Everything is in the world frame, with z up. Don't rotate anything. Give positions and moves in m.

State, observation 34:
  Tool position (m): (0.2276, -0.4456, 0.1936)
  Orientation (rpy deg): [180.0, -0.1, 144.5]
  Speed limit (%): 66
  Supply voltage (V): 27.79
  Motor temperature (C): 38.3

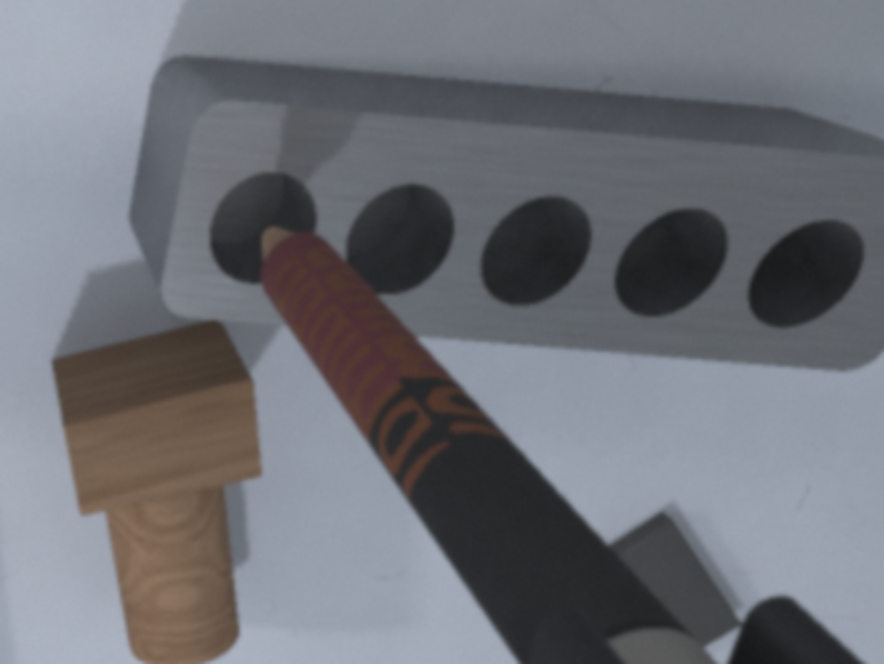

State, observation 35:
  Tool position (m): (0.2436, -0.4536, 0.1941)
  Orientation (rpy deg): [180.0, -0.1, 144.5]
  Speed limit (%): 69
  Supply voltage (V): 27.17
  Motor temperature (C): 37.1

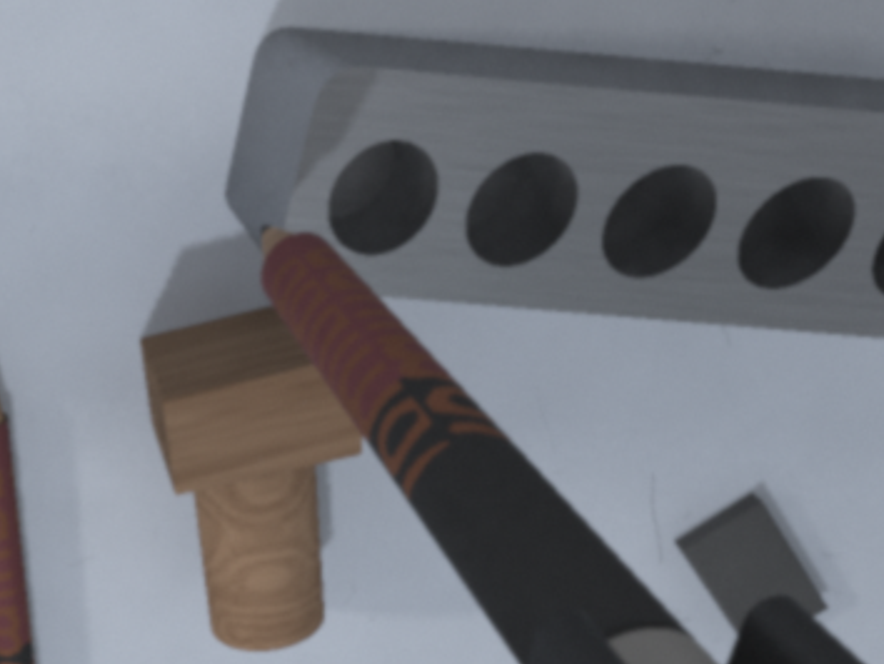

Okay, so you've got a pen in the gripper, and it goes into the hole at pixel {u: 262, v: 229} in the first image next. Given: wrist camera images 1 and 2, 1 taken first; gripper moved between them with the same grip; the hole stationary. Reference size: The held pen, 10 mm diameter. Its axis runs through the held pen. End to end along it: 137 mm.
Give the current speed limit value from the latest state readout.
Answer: 69%
